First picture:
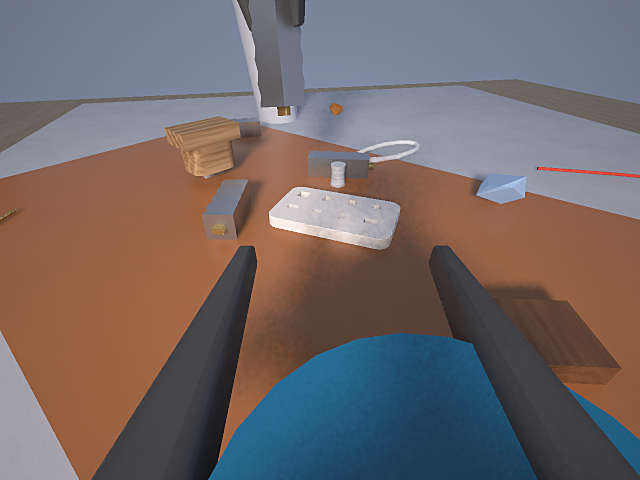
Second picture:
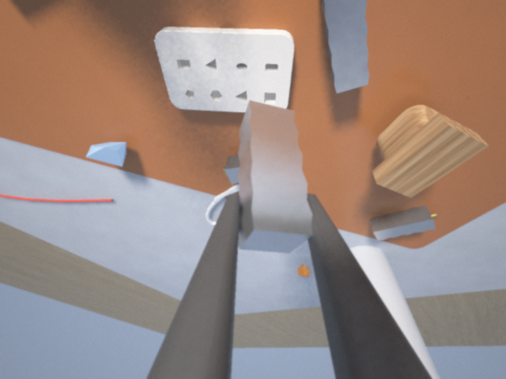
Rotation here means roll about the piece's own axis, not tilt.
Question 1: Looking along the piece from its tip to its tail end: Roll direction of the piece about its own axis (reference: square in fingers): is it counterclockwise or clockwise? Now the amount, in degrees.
Counterclockwise, 17°
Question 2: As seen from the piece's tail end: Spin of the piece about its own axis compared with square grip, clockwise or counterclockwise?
Clockwise
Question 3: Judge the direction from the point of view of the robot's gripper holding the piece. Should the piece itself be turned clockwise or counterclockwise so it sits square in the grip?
Counterclockwise
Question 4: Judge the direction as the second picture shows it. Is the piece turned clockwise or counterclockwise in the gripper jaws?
Clockwise
